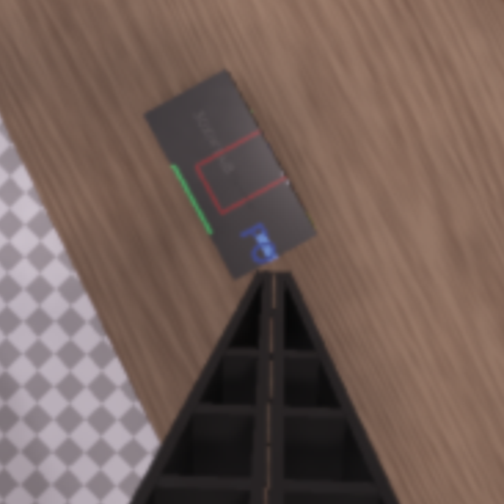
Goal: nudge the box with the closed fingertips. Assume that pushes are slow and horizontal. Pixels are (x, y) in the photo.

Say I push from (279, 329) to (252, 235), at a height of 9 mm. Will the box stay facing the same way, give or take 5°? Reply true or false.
true
